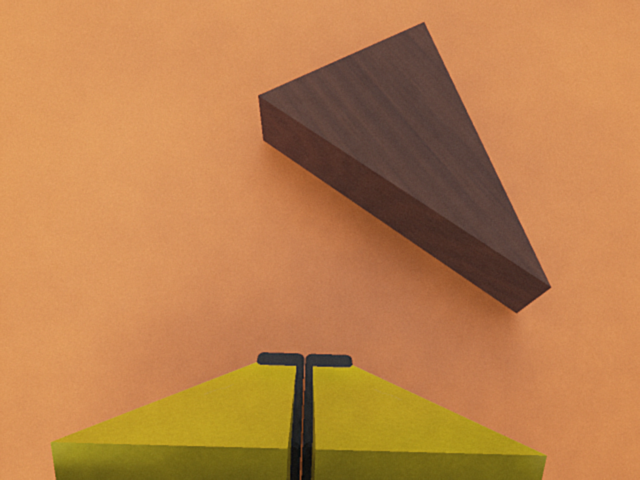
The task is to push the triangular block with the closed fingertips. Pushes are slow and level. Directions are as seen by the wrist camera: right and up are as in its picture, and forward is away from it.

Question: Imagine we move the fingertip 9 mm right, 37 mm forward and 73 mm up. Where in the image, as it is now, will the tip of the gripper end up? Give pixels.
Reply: [339, 89]

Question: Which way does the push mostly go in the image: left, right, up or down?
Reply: up

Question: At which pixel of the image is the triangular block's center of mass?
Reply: [397, 144]

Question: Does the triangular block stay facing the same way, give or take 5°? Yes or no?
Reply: No

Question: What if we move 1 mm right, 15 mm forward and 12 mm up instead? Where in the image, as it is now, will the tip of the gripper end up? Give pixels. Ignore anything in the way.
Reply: [311, 305]
